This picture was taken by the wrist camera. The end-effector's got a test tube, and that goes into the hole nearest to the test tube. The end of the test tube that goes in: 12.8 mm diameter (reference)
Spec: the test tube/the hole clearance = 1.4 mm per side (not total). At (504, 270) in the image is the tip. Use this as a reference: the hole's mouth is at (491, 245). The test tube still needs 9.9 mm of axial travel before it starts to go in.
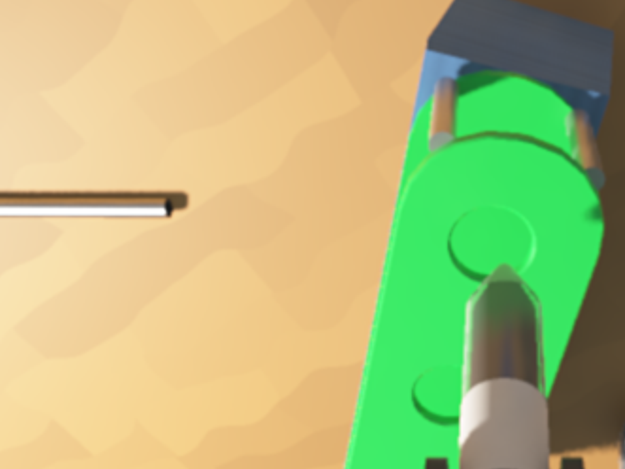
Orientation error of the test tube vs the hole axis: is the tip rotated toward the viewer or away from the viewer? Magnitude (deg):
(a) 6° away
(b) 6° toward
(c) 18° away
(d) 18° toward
b
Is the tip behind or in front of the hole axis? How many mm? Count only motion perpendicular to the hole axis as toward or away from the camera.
In front, 0.4 mm
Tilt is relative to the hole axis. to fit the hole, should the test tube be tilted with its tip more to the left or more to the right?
left
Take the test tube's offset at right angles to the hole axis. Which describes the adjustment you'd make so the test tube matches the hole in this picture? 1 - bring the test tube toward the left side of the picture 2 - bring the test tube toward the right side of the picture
1
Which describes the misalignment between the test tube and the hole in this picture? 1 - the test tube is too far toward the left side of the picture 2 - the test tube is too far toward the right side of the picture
2
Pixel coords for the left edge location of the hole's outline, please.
(450, 247)
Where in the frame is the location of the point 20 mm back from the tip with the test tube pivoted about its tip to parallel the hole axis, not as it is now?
(507, 333)
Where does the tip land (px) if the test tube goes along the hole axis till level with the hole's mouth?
(503, 243)
